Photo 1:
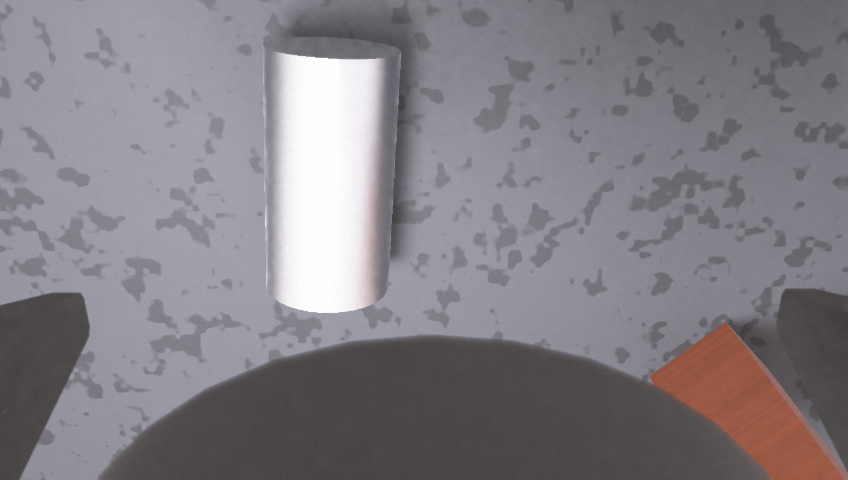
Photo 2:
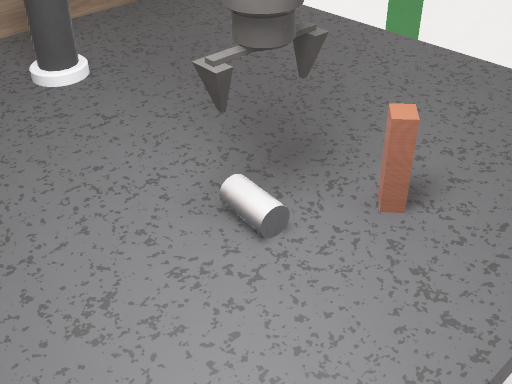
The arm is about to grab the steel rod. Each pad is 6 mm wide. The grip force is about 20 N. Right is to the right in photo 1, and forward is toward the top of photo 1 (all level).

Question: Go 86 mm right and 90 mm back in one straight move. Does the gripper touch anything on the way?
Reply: No.
